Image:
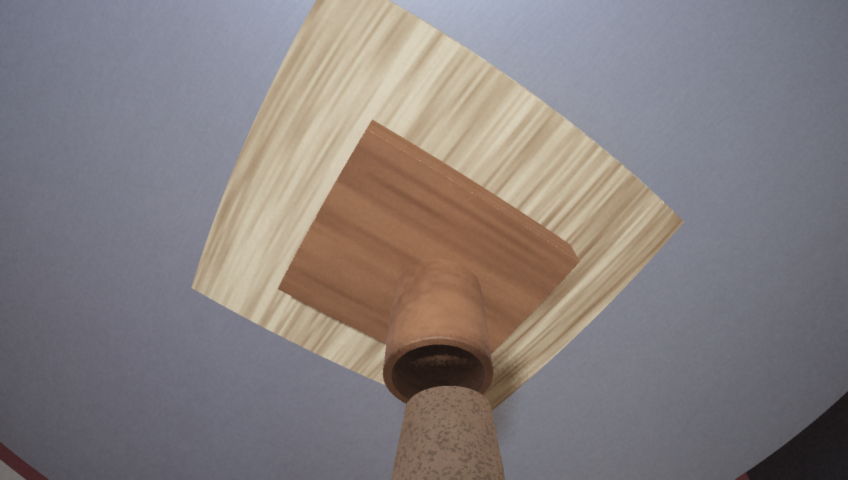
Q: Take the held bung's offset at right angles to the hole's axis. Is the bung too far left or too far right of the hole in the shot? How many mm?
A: Right, 3 mm
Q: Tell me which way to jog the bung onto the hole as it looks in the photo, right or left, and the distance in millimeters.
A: Left, 3 millimeters
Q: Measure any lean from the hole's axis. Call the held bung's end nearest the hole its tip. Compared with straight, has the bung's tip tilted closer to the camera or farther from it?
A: Closer to the camera.
